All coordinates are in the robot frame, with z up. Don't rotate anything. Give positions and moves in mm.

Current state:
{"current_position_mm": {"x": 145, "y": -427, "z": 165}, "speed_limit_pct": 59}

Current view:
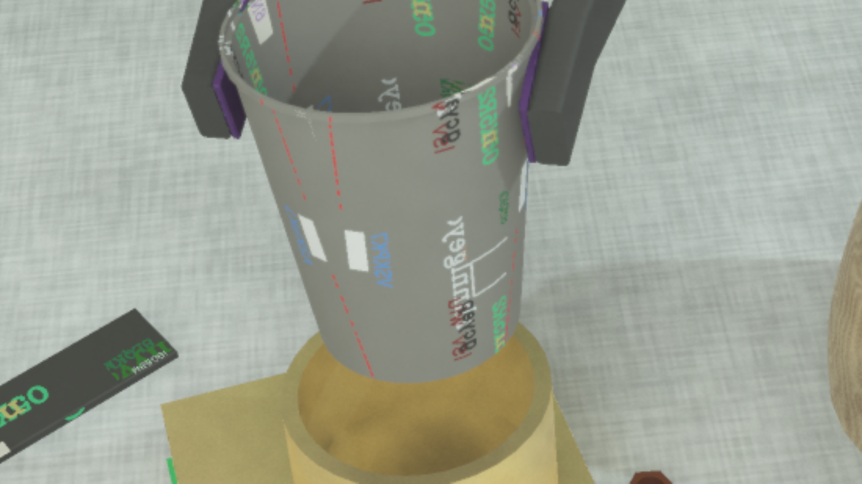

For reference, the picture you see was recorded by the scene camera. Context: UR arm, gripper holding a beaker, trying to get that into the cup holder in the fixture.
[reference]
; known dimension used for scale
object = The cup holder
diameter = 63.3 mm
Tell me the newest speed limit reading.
59%
